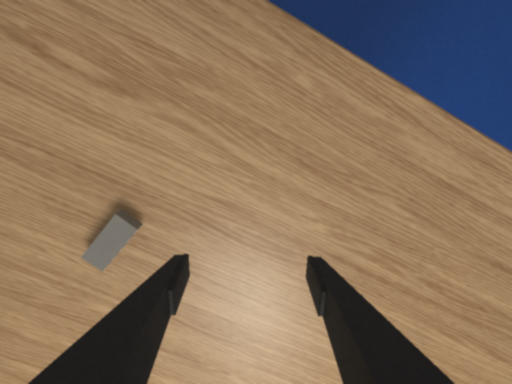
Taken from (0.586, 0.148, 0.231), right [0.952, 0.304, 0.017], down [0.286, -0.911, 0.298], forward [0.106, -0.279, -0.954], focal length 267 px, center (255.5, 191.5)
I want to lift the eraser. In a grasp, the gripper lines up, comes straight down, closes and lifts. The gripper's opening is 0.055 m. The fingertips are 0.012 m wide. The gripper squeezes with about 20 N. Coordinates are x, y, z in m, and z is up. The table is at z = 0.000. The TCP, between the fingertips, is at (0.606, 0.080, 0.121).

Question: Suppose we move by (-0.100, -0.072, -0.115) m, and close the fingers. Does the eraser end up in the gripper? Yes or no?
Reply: Yes
